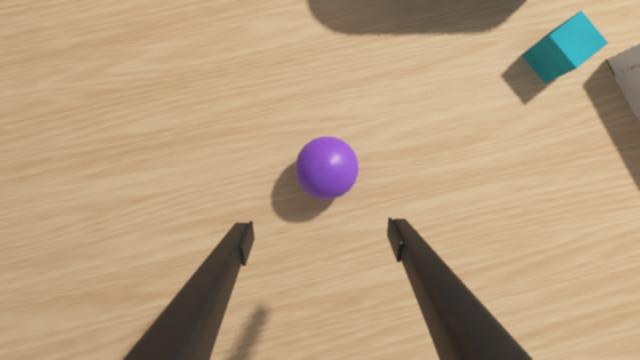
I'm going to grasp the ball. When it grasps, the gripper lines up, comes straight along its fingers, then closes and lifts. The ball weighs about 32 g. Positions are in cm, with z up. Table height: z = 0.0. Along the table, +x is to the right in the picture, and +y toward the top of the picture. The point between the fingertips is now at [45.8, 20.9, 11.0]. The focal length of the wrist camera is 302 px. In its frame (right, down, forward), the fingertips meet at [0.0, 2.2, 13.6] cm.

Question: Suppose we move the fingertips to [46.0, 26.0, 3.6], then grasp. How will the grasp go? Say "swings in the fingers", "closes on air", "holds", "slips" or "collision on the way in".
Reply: slips
